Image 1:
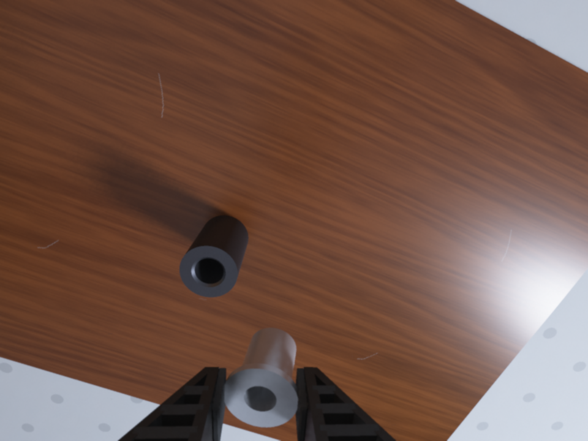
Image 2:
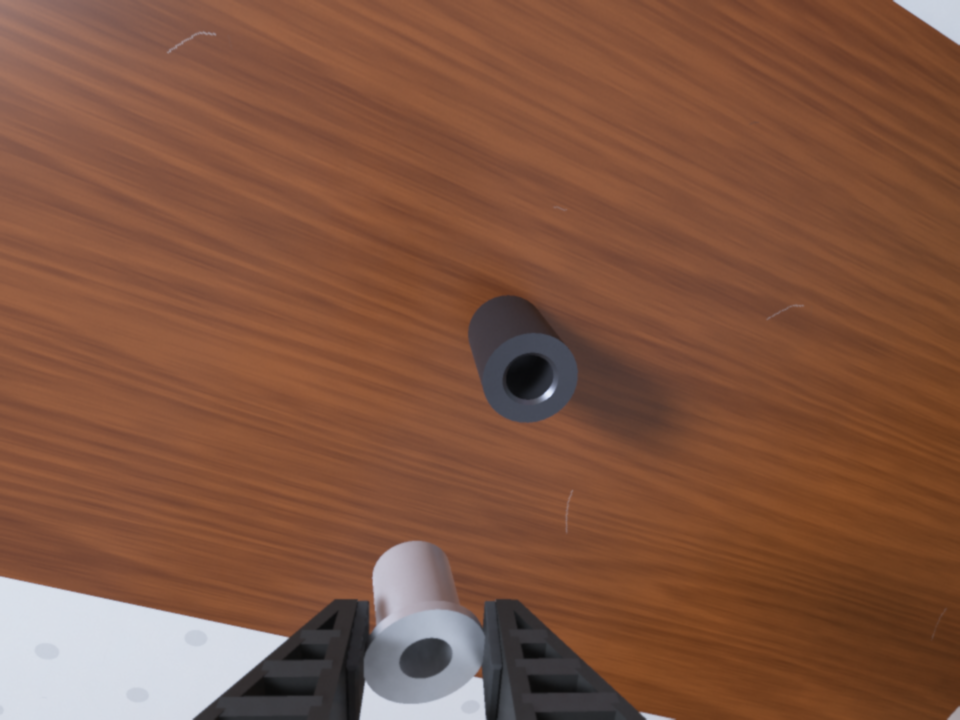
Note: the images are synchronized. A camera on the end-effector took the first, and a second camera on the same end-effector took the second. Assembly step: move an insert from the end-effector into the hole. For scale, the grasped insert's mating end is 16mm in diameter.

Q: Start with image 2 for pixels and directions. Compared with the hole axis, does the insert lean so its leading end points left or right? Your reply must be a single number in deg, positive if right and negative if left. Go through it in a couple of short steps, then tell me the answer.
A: Leading end at [411, 572]
20 mm back along its center line: [425, 651]
If it were straight, that would be at [411, 652]
The difference has a component of 12.8 px right
At about 5.72 px/mm, that's 12.8 / 5.72 = 2.2 mm
Its tail end leans asin(2.2 / 20) = 6° that way, so its leading end points left
So: -6

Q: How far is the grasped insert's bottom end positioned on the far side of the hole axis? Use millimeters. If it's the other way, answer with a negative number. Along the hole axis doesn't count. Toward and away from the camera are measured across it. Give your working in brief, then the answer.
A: Image 2: leading end at [411, 572], hole at [530, 379]
Image 1: leading end at [273, 347], hole at [208, 272]
Let g be the gap along the axis, d the offset away from image 2's camera, and s the offset to the right in image 2
s ≈ -41.3 mm
In image 2 it looks 24.5 mm out along the axis: 0.43 g + 0.87 d + 0.23 s = 24.5
In image 1 it looks 14.5 mm out along the axis: 0.52 g - 0.66 d + 0.53 s = 14.5
Solving: g = 73.5 mm, d = 2.8 mm
So: 2.8
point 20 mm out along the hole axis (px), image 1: [199, 291]
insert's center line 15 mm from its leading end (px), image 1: [264, 381]
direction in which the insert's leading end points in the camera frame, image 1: [0.11, -0.34, 0.93]
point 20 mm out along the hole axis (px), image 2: [543, 405]
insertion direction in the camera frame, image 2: [-0.12, -0.36, 0.93]
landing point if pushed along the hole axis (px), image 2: [411, 416]
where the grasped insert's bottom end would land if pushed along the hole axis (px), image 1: [280, 253]
